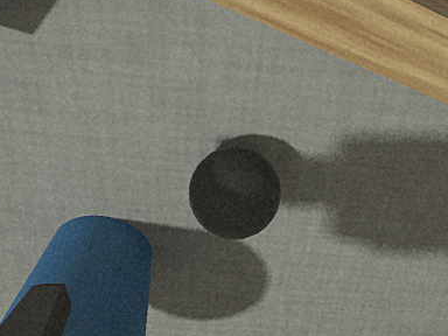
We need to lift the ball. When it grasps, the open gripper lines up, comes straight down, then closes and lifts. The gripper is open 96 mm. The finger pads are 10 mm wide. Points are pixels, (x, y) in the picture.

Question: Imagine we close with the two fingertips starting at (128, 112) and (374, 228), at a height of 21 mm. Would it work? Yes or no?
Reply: No
